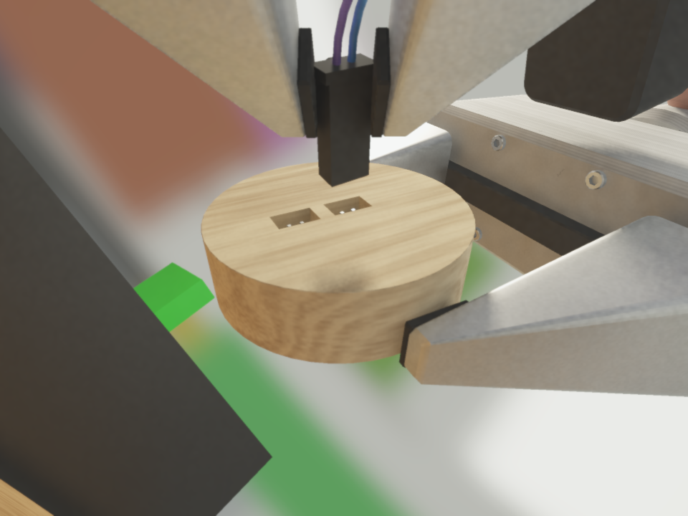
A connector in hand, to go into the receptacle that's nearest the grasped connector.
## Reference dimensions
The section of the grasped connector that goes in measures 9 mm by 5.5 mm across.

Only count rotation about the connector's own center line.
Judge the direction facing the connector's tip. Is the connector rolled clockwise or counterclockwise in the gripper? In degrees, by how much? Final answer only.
30.8° clockwise
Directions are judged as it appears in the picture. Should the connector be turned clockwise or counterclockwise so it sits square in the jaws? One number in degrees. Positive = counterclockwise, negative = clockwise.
-30.8
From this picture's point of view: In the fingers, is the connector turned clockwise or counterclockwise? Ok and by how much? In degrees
30.8° counterclockwise
